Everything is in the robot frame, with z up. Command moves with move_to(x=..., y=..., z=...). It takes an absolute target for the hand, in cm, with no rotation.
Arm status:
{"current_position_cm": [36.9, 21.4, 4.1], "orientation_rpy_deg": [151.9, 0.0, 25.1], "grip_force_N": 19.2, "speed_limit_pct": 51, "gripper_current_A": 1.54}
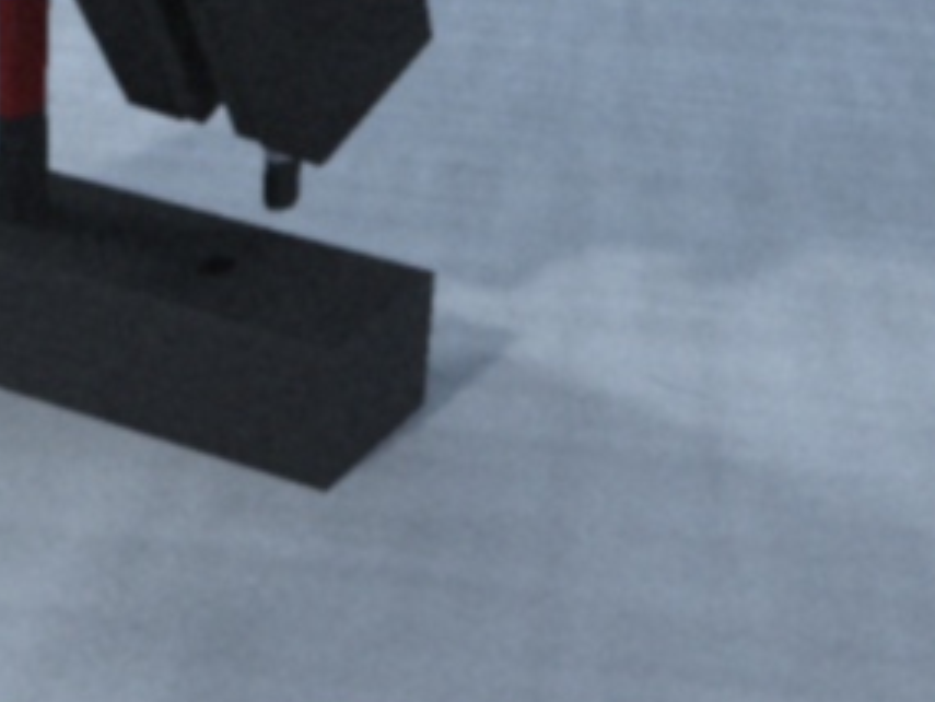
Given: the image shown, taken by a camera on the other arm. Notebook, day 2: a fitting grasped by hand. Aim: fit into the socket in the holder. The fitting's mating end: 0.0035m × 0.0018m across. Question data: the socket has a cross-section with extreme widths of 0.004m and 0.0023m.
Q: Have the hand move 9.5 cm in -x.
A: move_to(x=27.4, y=21.4, z=4.1)

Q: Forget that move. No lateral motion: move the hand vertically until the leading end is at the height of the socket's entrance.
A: move_to(x=36.9, y=21.4, z=3.9)
